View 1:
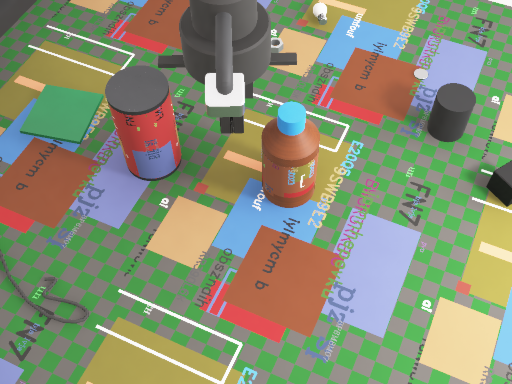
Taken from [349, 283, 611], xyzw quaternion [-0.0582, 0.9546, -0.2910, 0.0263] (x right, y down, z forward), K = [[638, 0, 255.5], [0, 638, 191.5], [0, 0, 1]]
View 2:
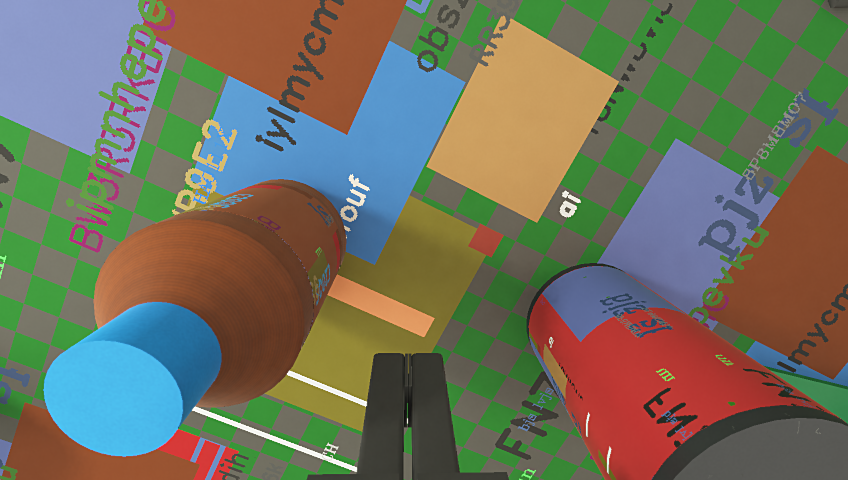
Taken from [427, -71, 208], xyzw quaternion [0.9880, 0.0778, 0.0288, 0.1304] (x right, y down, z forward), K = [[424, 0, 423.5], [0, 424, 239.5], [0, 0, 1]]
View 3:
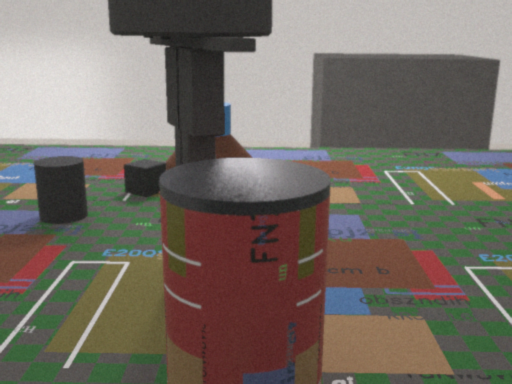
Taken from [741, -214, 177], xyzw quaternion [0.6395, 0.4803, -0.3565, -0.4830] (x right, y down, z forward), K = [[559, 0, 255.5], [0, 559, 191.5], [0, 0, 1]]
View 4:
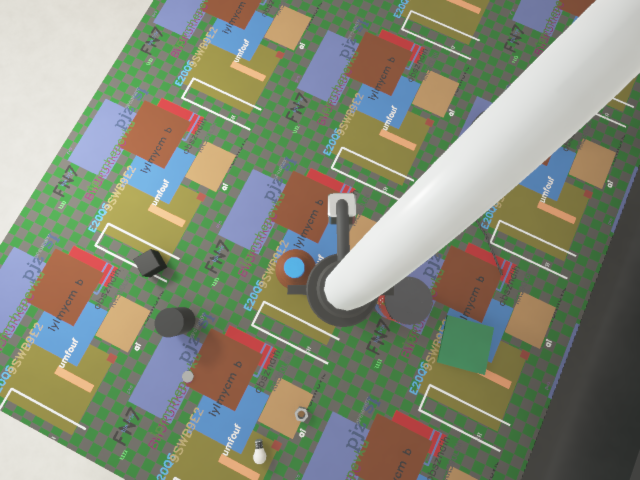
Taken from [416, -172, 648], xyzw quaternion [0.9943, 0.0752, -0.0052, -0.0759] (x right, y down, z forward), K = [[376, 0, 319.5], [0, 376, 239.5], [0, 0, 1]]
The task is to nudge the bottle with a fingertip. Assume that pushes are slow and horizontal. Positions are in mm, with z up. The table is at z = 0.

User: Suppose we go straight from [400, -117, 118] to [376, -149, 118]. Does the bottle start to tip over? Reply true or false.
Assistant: true
